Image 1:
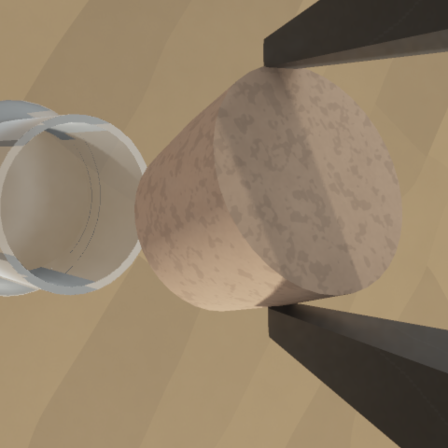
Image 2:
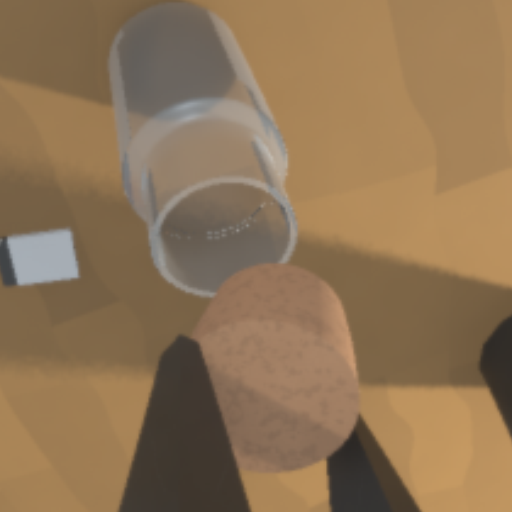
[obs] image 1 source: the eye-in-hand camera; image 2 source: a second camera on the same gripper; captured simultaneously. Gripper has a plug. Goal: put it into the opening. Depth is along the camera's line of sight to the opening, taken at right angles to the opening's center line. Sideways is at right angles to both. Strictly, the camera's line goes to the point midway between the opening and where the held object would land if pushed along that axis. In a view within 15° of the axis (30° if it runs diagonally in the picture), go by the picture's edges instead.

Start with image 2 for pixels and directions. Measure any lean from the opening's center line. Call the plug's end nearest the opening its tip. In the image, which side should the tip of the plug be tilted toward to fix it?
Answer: Left
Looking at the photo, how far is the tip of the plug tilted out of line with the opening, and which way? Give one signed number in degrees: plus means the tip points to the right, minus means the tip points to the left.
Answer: 13°
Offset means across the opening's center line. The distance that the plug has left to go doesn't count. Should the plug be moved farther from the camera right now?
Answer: Yes
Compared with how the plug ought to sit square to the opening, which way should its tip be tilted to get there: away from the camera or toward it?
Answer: Toward it
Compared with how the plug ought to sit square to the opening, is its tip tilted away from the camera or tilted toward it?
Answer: Away from the camera
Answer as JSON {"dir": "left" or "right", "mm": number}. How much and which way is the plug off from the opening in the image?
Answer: {"dir": "right", "mm": 6.1}
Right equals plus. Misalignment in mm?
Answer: 6.1 mm
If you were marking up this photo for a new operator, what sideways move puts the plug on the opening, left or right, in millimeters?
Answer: Left, 6.1 mm
